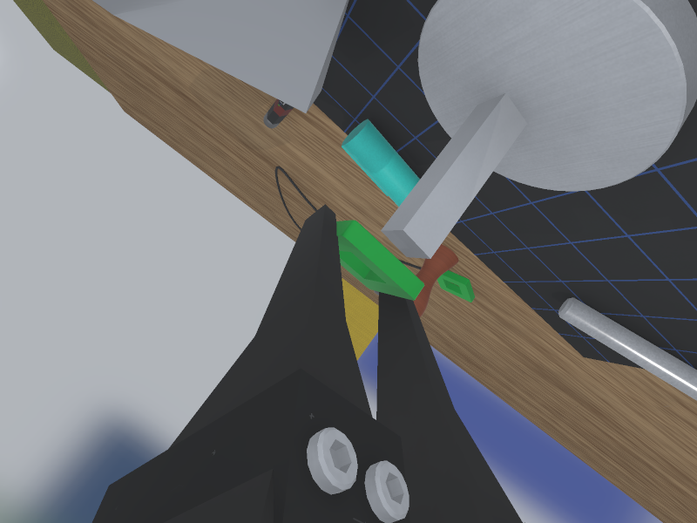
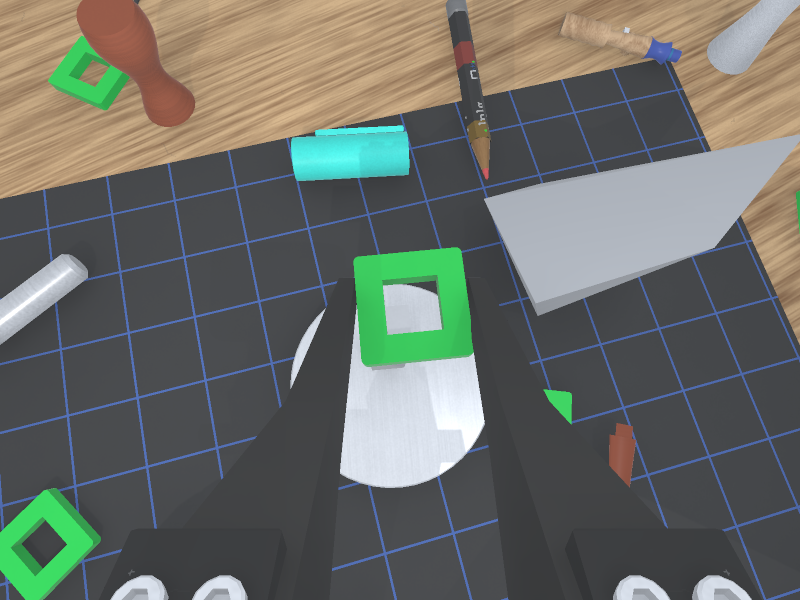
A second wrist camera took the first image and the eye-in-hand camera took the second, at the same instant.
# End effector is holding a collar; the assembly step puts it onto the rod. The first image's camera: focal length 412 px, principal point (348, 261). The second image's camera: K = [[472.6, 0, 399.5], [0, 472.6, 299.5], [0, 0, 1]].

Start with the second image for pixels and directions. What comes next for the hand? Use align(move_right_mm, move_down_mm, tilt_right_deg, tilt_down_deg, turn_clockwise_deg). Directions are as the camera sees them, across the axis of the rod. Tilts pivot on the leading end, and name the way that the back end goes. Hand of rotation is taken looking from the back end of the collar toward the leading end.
align(-6.2, 3.6, 2, 1, 0)
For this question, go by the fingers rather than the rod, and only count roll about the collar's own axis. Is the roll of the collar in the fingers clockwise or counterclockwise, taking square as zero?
Counterclockwise
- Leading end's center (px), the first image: (368, 251)
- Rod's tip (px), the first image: (404, 244)
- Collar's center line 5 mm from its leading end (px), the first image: (358, 265)
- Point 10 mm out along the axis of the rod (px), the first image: (385, 270)
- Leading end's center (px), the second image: (412, 309)
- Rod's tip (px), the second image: (388, 328)
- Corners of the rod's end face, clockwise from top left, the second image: (363, 308), (408, 304), (412, 348), (367, 352)
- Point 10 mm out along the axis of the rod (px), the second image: (388, 321)
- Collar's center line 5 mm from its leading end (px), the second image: (412, 304)
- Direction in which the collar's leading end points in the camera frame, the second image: [0.00, 0.24, 0.97]
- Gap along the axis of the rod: 8.5 mm
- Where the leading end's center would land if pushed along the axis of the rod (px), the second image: (410, 315)
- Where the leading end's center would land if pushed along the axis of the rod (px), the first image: (385, 229)
